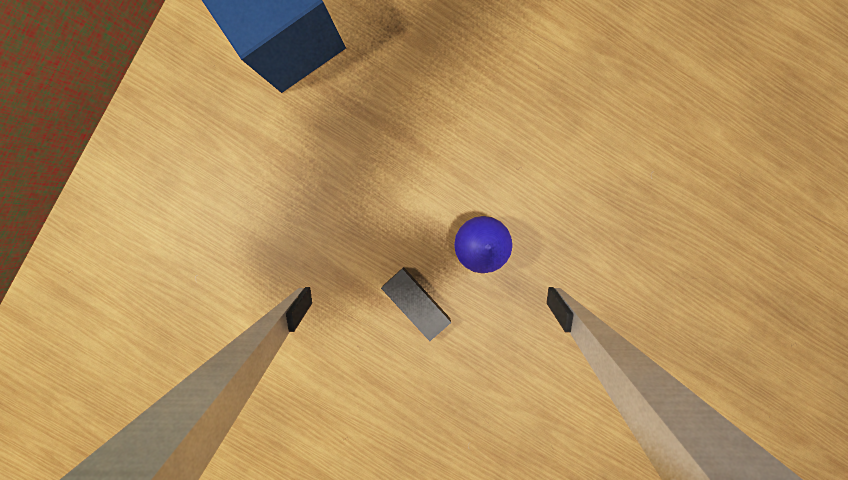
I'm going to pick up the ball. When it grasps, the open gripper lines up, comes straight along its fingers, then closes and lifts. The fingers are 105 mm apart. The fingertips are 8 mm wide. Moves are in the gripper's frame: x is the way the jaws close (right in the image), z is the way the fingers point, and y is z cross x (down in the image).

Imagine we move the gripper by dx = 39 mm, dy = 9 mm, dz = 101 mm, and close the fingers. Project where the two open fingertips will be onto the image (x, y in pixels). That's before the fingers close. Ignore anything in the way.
[409, 239] and [554, 239]

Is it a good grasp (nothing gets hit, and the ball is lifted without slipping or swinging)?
Yes.

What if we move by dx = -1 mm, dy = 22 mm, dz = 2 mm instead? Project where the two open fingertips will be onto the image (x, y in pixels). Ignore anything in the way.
[316, 334] and [539, 334]

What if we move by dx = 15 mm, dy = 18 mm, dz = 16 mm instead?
[354, 310] and [562, 310]

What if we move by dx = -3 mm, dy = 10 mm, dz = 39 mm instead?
[330, 277] and [516, 277]

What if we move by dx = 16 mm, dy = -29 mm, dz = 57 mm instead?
[364, 202] and [547, 202]

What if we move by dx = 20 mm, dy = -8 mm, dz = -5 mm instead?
[353, 283] and [601, 283]

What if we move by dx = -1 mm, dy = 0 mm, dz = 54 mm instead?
[339, 251] and [516, 251]

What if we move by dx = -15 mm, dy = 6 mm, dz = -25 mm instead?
[252, 341] and [525, 341]
